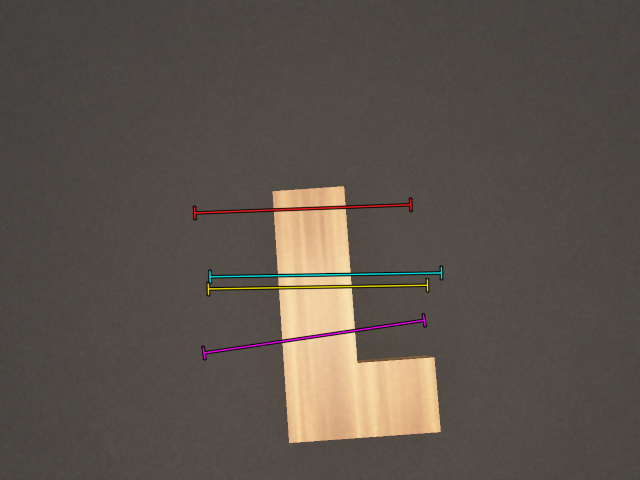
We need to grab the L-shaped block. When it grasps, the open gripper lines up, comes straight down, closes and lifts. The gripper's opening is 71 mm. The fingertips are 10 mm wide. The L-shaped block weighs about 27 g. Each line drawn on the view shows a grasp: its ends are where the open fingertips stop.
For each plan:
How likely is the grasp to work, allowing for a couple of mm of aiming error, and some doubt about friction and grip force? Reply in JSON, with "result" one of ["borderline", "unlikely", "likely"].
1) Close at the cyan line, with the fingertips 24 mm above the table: {"result": "unlikely"}
